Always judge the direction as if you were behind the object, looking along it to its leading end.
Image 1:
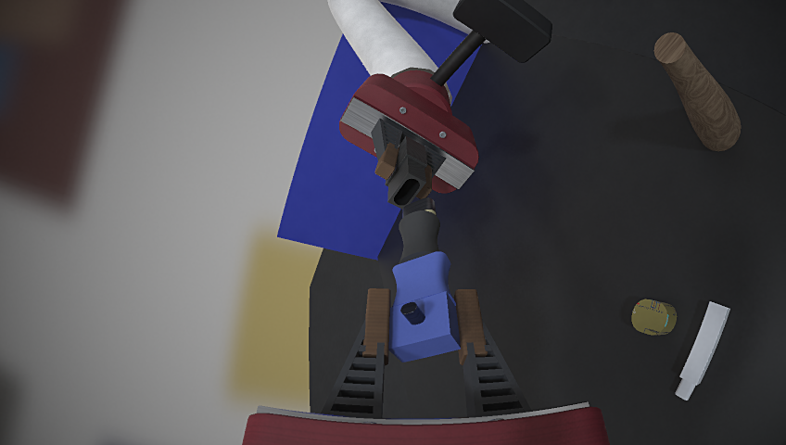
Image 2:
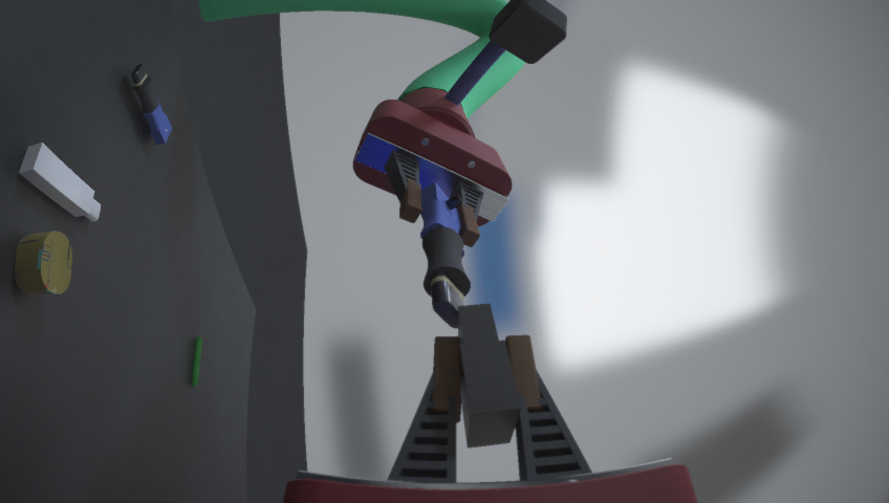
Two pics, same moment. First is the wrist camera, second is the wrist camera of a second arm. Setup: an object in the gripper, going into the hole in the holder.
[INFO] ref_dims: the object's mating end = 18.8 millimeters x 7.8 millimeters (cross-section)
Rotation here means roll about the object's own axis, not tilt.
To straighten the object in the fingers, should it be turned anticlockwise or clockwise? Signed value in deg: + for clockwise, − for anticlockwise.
27
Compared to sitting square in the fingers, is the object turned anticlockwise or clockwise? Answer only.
anticlockwise
